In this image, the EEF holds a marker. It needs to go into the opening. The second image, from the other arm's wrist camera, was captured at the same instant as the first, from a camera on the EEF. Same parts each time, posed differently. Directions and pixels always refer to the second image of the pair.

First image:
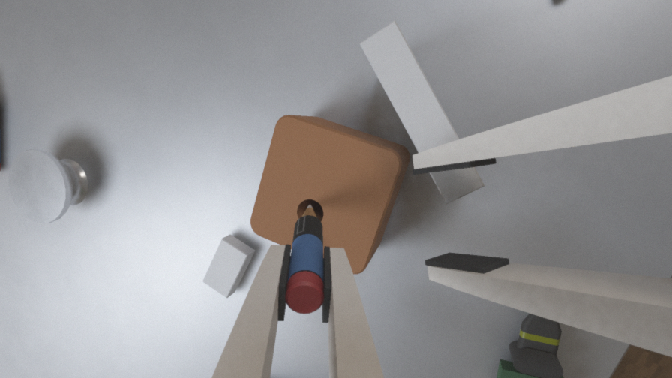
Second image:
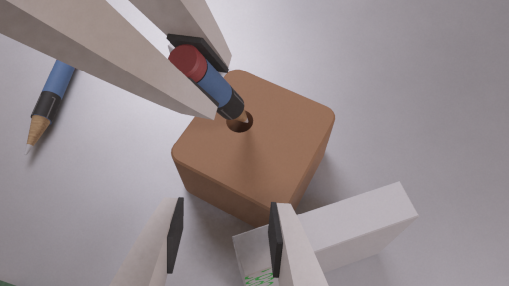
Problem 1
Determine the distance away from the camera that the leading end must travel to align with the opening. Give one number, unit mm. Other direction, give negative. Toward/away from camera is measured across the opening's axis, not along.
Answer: 1.8
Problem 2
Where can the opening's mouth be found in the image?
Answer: (239, 120)
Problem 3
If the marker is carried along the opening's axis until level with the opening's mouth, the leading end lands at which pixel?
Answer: (246, 122)

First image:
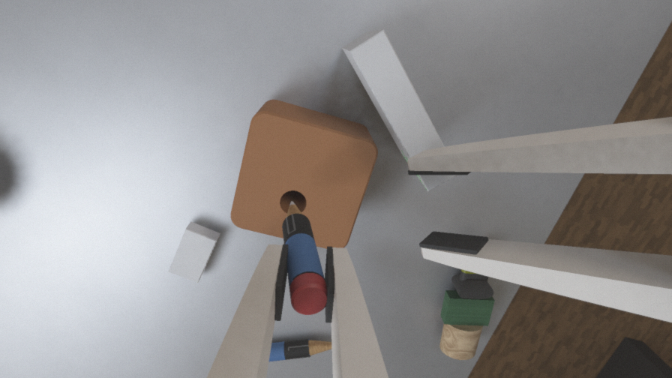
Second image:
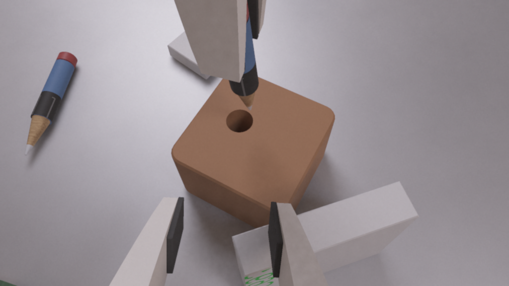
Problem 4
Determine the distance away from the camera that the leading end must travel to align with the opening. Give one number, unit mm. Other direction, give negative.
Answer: 2.4
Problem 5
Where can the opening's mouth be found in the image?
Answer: (239, 120)
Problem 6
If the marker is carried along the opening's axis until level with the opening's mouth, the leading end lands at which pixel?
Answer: (250, 123)

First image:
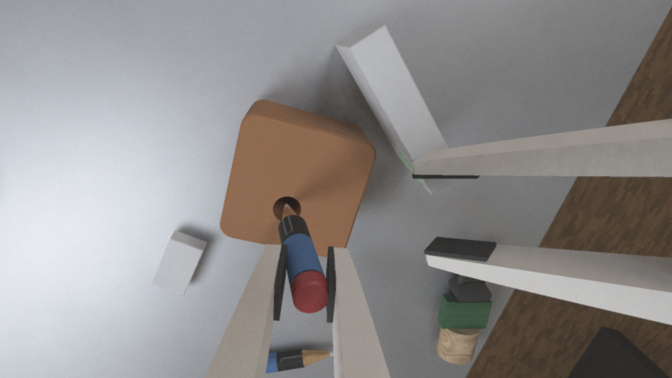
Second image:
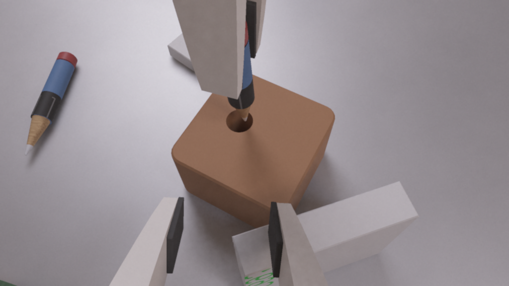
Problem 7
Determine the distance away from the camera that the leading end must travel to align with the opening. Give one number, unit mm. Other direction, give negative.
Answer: 0.7
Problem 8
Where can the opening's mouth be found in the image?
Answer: (239, 120)
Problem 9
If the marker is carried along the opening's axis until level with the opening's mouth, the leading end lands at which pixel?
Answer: (245, 121)

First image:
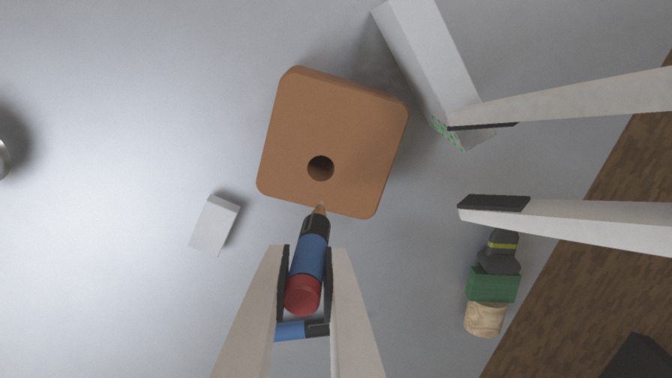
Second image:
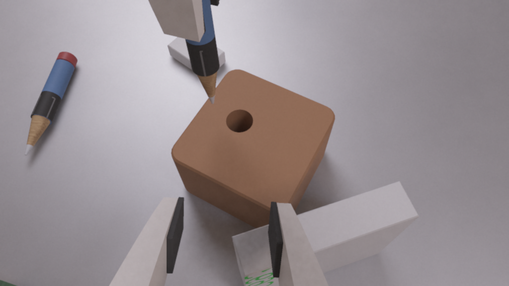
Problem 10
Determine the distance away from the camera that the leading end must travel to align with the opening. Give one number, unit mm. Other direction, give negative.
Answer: -5.2
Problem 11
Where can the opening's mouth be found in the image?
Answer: (239, 120)
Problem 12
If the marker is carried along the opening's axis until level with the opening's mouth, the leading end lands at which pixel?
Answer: (215, 116)
